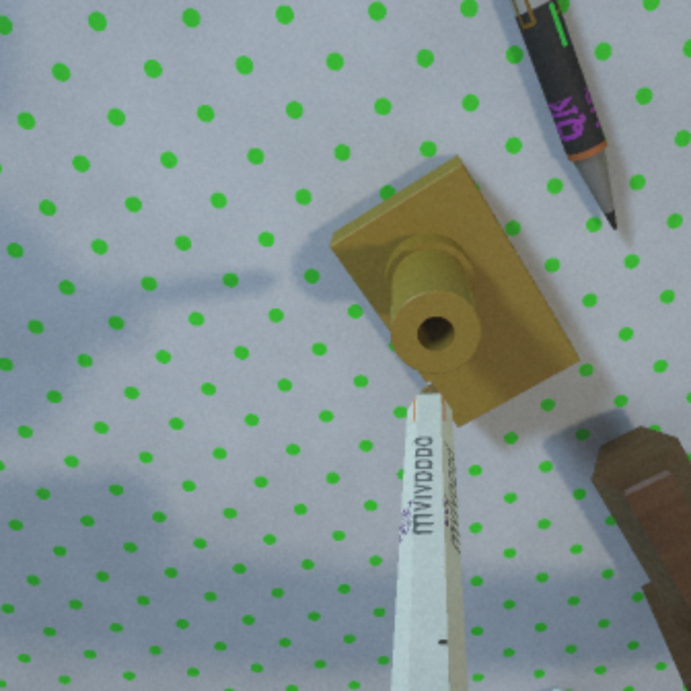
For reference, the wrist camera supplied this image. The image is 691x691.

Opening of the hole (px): (436, 333)
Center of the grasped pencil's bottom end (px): (429, 383)
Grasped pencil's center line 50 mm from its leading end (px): (429, 554)
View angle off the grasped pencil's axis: 29°
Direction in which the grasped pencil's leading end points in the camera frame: [0.00, -0.37, 0.93]
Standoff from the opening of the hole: 22.9 mm
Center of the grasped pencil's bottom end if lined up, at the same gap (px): (441, 378)
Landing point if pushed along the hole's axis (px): (425, 338)
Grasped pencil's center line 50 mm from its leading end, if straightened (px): (443, 551)

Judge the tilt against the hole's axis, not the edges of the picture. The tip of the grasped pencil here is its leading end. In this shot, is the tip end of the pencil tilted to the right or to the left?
It's tilted to the right.

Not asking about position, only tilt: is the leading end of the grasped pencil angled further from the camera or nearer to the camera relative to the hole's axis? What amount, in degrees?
0°

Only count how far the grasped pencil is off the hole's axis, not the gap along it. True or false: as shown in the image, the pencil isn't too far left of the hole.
False

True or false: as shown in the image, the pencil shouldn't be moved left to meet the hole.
True
